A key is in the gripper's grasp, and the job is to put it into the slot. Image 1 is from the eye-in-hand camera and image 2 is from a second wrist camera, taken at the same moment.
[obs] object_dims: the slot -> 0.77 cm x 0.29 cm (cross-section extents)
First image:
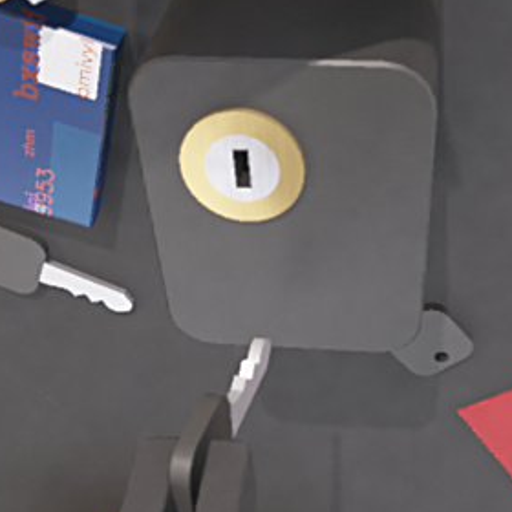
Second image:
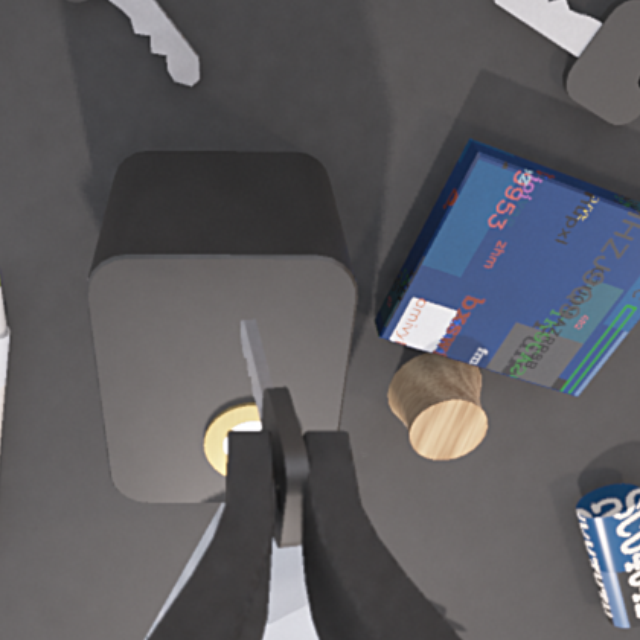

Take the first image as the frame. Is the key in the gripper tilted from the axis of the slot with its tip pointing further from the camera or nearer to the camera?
further
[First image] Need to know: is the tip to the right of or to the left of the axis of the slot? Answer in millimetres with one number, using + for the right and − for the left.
11.6
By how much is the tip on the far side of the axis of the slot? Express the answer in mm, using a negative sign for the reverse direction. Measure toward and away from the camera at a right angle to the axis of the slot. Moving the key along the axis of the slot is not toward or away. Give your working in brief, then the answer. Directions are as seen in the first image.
The first image: tip at (265, 343), slot at (242, 168)
The second image: tip at (246, 325), slot at (253, 445)
Let g be the gap along the axis, d the offset away from the first image's camera, and s the offset to the right in the first image
s ≈ 11.6 mm
In the first image it looks 29.6 mm out along the axis: 0.56 g + 0.82 d - 0.05 s = 29.6
In the second image it looks -21.5 mm out along the axis: 0.64 g - 0.72 d - 0.26 s = -21.5
Solving: g = 7.1 mm, d = 32.0 mm
Answer: 32.0
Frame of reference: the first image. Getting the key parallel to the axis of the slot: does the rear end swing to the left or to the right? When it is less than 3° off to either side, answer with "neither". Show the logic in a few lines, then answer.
Tip at (265, 343)
30 mm back along its center line: (214, 447)
If it were straight, that would be at (238, 463)
The difference has a component of 28.2 px to the left
At about 5.96 px/mm, that's 28.2 / 5.96 = 4.7 mm
Its rear end leans asin(4.7 / 30) = 9° that way, so its tip points to the right
Answer: right
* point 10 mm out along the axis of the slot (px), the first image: (231, 202)
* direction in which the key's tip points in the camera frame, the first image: [0.23, -0.63, 0.74]
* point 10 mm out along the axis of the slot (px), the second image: (255, 476)
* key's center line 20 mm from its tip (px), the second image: (265, 401)
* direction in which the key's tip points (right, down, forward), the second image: [-0.14, -0.76, 0.63]
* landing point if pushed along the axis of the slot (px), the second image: (245, 305)
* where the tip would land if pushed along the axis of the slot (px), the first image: (270, 318)
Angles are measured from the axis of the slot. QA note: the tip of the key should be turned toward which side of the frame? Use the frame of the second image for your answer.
Right
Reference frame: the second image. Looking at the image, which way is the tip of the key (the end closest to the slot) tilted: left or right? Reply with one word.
left
